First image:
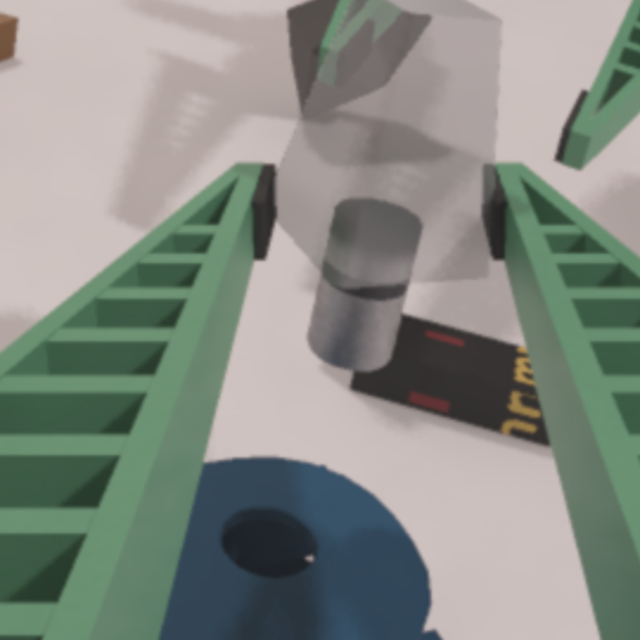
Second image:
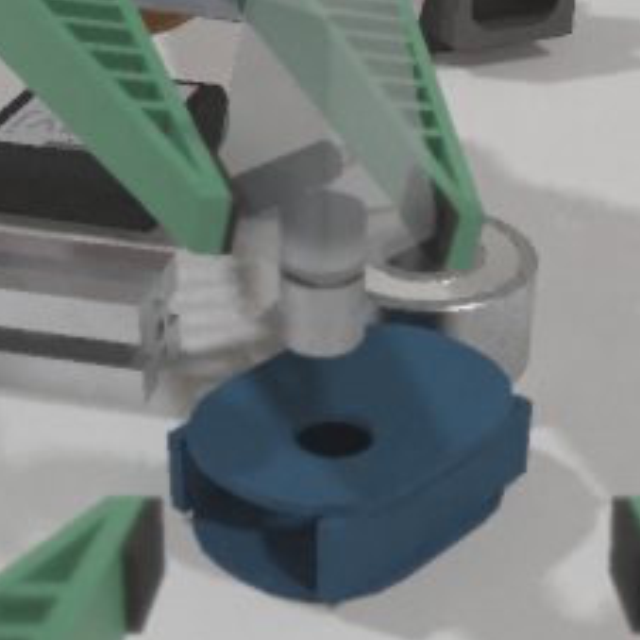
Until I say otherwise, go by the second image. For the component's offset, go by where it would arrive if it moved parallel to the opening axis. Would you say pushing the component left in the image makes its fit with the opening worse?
Yes

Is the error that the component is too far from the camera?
No

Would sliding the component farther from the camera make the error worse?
No
